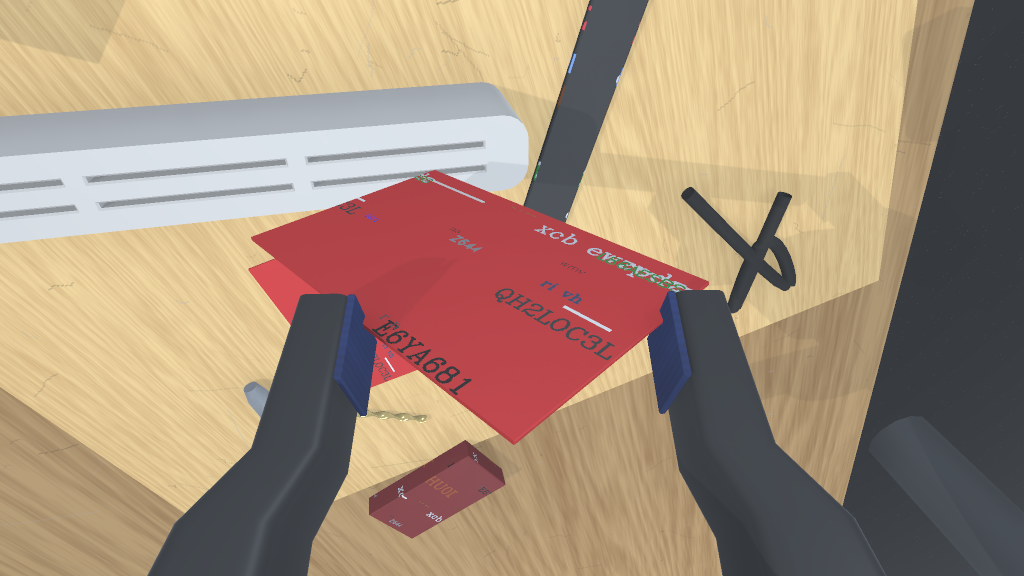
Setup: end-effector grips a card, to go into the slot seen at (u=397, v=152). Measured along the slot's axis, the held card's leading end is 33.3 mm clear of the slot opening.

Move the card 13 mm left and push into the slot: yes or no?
No. That move goes the wrong way. Tilt the card's back end 32 deg left and 6 deg to the far side, pivoting on its leading end. Move the card 13 mm right. Then guide it straight in.
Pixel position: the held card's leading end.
(352, 201)
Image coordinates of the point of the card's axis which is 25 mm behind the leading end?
(409, 231)
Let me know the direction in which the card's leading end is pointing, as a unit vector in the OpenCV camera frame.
[-0.71, -0.39, 0.59]
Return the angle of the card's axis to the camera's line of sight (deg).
35 deg
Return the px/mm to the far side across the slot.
3.1
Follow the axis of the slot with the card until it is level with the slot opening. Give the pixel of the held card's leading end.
(354, 153)
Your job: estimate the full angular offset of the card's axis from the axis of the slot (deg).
33 deg
